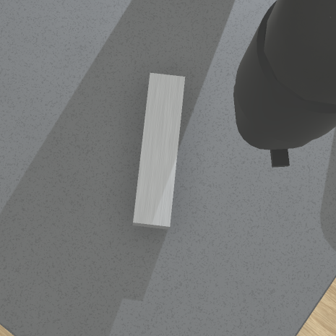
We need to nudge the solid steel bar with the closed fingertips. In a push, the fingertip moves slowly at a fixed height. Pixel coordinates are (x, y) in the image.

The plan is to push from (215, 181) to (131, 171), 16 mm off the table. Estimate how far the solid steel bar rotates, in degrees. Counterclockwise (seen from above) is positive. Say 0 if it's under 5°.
-33

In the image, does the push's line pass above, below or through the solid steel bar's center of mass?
Below it
